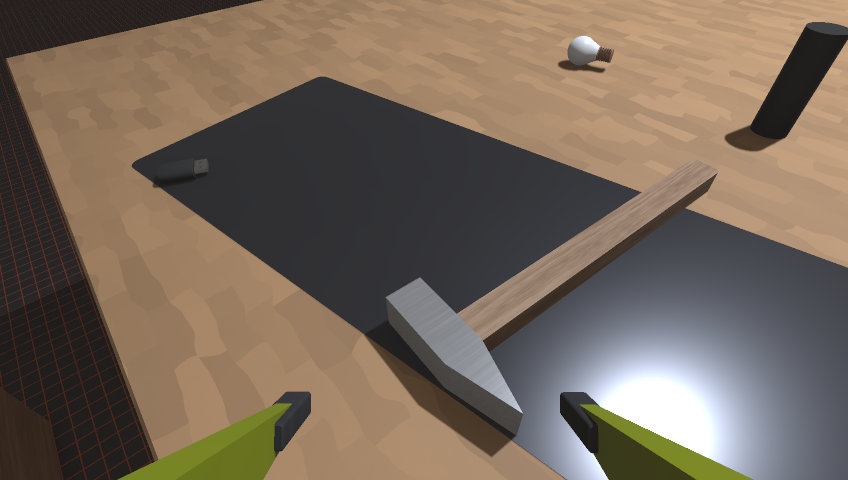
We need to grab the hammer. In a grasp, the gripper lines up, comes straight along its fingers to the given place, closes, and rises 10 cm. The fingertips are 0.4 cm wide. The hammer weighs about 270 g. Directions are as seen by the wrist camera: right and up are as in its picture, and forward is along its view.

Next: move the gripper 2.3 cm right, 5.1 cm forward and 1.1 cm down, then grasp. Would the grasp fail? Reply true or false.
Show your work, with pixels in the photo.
Open fingertips: (392, 385) and (575, 386)
Their height above the table: 1.4 cm
Way in: clear.
The fingers overlap it by 1.3 cm from their tips.
Width at the pads: 2.2 cm
Once gripped, the pads press on it about 15° from head-on.
Weight: about 270 g
Center of mass: (472, 325)
The pads can hold that.
Answer: false

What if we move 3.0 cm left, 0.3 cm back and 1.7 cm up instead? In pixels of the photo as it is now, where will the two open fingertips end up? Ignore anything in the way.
(214, 352) and (465, 352)

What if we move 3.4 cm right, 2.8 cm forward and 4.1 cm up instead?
(417, 270) and (626, 269)

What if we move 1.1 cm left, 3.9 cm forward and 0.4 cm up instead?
(308, 358) and (502, 358)

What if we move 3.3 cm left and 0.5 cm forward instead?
(215, 397) and (454, 398)
